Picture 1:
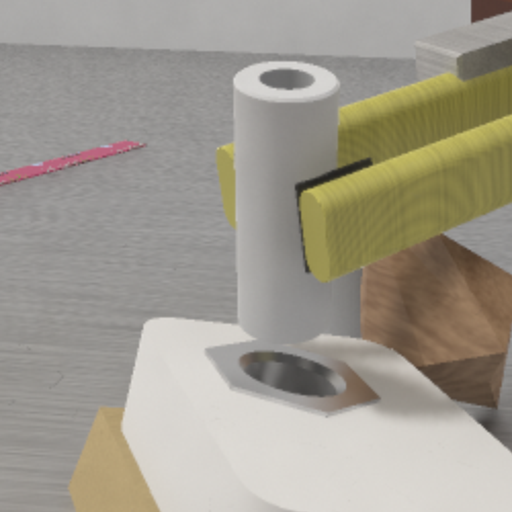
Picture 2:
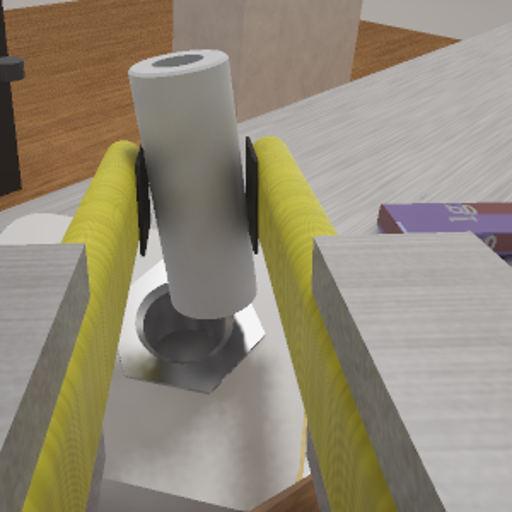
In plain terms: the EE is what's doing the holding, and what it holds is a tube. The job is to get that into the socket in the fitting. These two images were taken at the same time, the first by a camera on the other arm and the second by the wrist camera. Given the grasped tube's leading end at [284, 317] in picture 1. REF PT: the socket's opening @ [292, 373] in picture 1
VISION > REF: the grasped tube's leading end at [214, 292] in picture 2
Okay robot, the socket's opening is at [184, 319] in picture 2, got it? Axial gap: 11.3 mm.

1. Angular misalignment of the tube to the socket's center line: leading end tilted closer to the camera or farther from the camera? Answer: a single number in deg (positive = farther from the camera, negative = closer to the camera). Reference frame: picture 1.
18
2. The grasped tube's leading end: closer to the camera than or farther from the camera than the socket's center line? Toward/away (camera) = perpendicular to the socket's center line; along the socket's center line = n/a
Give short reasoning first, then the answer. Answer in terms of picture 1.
Picture 1: leading end at [284, 317], socket at [292, 373]
Picture 2: leading end at [214, 292], socket at [184, 319]
Let g be the gap along the axis, d the offset away from picture 1's camera, and s the offset to the right in picture 1
s ≈ -5.5 mm
In picture 1 it looks 12.7 mm out along the axis: 0.94 g + 0.34 d = 12.7
In picture 2 it looks 6.1 mm out along the axis: 0.55 g - 0.56 d - 0.62 s = 6.1
Solving: g = 11.3 mm, d = 6.2 mm
Answer: Farther
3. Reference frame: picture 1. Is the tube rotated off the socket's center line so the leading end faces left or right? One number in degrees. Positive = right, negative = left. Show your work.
Leading end at [284, 317]
50 mm back along its center line: [286, 129]
If it were straight, that would be at [336, 120]
The difference has a component of 43.4 px left
At about 4.42 px/mm, that's 43.4 / 4.42 = 9.8 mm
Its tail end leans asin(9.8 / 50) = 11° that way, so its leading end points right
Answer: 11
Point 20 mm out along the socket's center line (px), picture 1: [313, 296]
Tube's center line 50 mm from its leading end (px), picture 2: [185, 111]
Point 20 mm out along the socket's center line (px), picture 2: [181, 273]
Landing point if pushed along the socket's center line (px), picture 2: [214, 317]
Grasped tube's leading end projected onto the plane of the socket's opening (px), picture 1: [273, 359]
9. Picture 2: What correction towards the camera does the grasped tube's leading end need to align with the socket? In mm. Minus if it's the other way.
0.2
